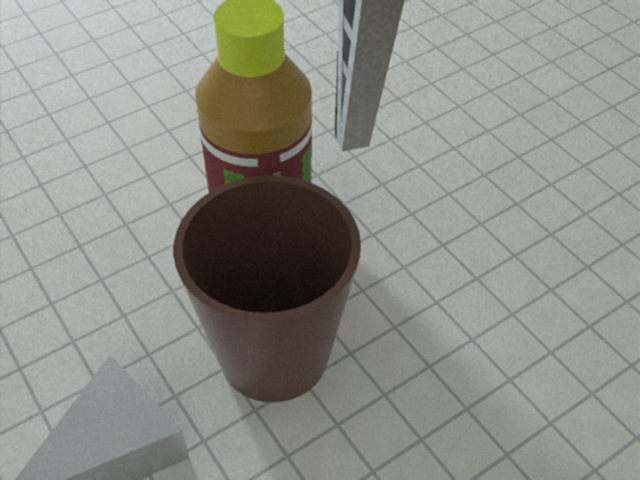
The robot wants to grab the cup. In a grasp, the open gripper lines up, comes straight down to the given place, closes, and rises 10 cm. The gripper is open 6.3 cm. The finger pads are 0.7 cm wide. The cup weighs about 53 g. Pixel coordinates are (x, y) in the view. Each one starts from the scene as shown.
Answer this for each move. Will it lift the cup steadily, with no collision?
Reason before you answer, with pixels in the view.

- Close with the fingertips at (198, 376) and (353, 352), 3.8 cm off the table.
Way in: clear.
The fingers overlap it by 4.3 cm from their tips.
They only catch its edge, so the first finger pushes it aside.
Answer: No.

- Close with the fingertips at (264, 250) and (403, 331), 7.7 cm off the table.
Way in: clear.
The fingers overlap it by 0.4 cm from their tips.
Width at the pads: 0.3 cm
Once gripped, the pads press on it head-on.
Weight: about 53 g
Center of mass: (271, 306), 3.4 cm horizontally from the middle of where it's gripped
The pads can hold that.
Answer: Yes.
